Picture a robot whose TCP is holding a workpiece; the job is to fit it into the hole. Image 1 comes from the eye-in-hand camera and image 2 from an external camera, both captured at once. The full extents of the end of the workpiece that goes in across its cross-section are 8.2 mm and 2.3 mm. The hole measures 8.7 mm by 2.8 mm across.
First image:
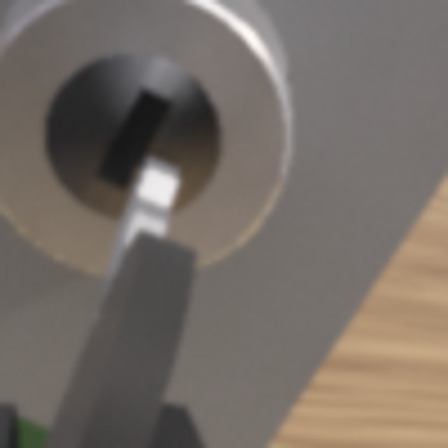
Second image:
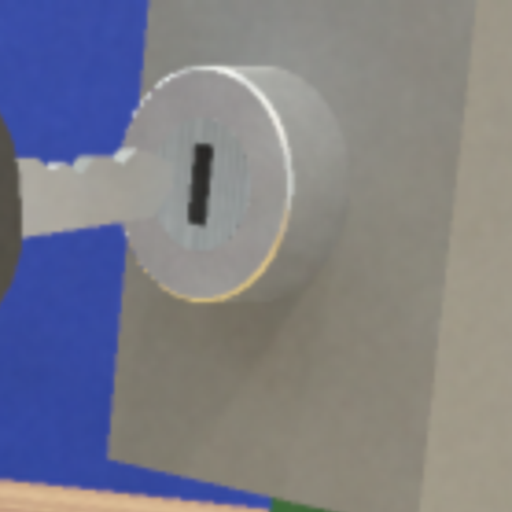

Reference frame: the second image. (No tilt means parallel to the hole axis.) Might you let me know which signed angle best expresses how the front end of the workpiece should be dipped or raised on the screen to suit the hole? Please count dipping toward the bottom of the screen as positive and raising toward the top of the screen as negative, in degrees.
+5°
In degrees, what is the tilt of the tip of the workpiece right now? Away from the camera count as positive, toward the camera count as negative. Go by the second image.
-3°
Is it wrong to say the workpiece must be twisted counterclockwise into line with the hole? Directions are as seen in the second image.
Yes
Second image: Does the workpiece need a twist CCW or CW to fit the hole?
It needs a 6° twist CW.
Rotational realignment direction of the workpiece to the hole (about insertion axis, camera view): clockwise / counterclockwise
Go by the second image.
clockwise
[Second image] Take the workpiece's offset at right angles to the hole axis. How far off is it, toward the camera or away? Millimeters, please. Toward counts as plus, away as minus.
+2 mm
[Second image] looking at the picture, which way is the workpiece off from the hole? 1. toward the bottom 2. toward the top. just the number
2
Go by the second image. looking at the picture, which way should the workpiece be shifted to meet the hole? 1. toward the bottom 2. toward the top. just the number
1
